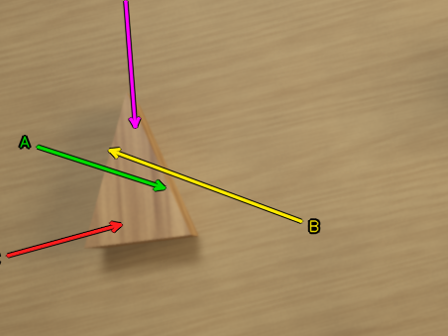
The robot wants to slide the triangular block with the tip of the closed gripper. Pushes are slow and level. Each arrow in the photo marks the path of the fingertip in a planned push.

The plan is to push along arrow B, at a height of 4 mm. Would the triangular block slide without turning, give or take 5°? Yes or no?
No
